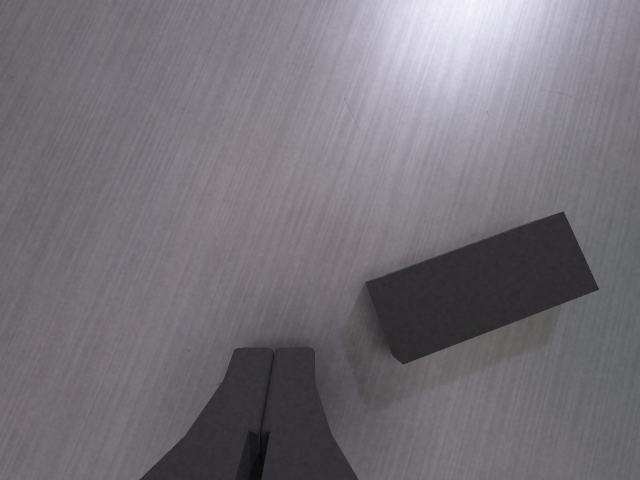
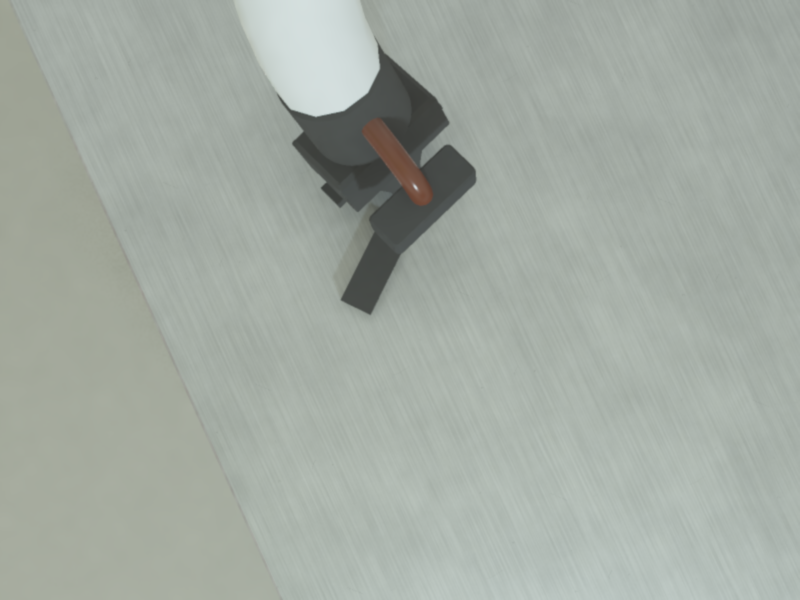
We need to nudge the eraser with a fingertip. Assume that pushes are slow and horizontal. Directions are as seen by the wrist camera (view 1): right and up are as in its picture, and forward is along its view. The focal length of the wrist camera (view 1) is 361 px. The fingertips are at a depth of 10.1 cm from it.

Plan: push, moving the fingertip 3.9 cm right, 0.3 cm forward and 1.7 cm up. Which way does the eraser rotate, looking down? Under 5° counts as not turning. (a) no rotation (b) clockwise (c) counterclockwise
a

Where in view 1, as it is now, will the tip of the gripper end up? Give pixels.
[411, 313]
